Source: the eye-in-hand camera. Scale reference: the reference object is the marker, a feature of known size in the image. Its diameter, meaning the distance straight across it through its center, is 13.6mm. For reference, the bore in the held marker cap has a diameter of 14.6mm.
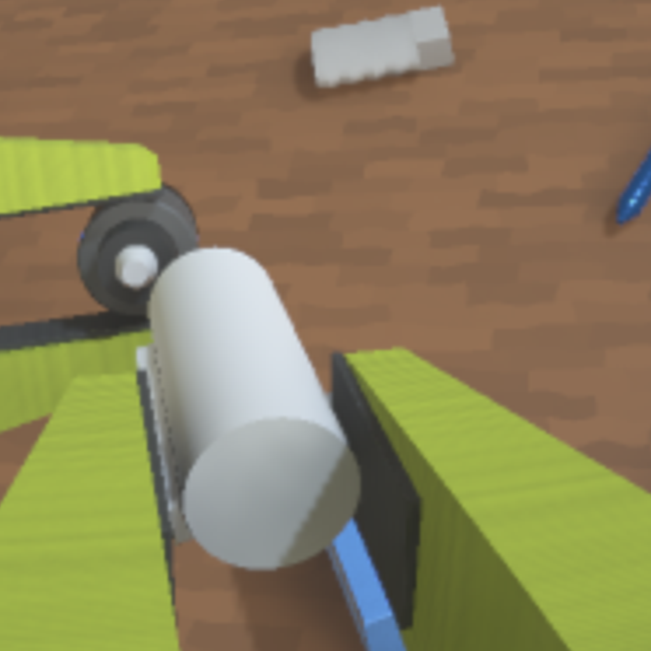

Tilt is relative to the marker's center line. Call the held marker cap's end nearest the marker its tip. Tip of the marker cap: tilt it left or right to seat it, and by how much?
Right by 5.3°
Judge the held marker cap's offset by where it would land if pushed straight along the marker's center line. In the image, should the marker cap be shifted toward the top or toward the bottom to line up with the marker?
Toward the top
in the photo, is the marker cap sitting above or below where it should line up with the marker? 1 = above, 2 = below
2
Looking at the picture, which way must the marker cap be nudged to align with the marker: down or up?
Up
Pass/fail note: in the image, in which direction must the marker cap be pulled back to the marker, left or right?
Left
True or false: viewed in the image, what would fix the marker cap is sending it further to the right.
False
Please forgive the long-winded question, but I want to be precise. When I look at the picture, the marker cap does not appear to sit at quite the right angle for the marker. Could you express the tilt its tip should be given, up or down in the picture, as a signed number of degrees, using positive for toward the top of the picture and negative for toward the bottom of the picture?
-9.7°
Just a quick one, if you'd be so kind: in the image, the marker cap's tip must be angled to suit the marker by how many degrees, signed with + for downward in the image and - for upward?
+9.7°
